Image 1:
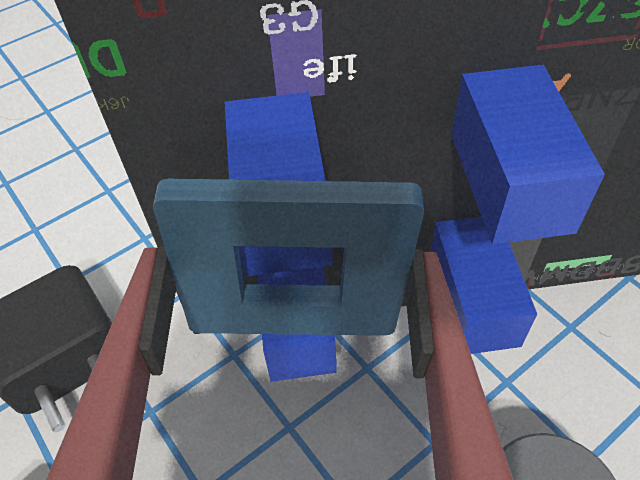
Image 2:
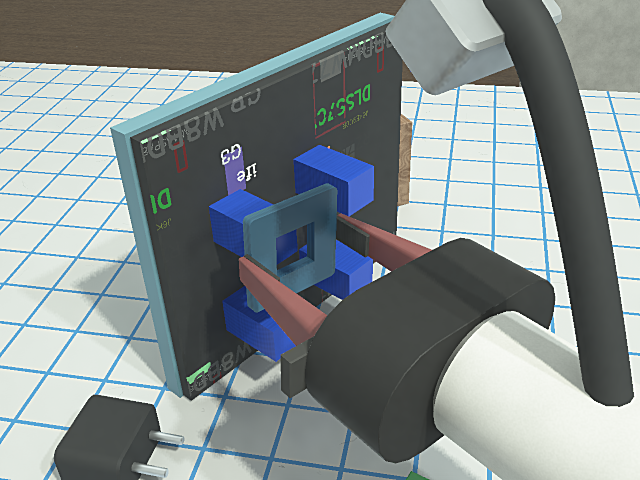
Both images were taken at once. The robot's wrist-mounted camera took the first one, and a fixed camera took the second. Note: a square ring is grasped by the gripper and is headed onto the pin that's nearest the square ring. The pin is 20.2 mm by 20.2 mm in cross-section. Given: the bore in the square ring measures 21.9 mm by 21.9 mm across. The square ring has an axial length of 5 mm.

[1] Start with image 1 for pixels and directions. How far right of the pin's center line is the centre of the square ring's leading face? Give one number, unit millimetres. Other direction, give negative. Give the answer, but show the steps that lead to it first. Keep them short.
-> Leading end at [291, 256], pin at [285, 244]
Gap along the axis ≈ 3.4 mm
Pushed straight on, it lands at [290, 244]
Its miss has a component of 4.6 px right
Scale that way ≈ 4.65 px/mm
Offset = 4.6 / 4.65 = 1.0 mm
Answer: 1.0
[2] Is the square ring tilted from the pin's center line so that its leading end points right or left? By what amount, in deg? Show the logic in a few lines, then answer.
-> Leading end at [291, 256]
10 mm back along its center line: [290, 297]
If it were straight, that would be at [296, 296]
The difference has a component of 6.6 px left
At about 4.95 px/mm, that's 6.6 / 4.95 = 1.3 mm
Its tail end leans asin(1.3 / 10) = 7° that way, so its leading end points right
Answer: Right, 7°
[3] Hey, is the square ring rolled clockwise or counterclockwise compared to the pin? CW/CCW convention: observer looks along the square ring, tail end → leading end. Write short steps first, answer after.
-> Across its leading end, its midline runs from [177, 255] to [405, 258]
Matched to the pin, that would run from [178, 259] to [406, 254]
So it's rolled about 3° clockwise
Answer: Clockwise
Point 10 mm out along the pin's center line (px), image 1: [290, 283]
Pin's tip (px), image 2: [281, 243]
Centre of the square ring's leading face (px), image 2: [288, 245]
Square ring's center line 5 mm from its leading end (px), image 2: [295, 249]
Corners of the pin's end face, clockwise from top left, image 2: [263, 234], [295, 215], [297, 250], [267, 271]
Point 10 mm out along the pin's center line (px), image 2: [297, 251]
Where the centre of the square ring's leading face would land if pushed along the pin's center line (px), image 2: [282, 242]
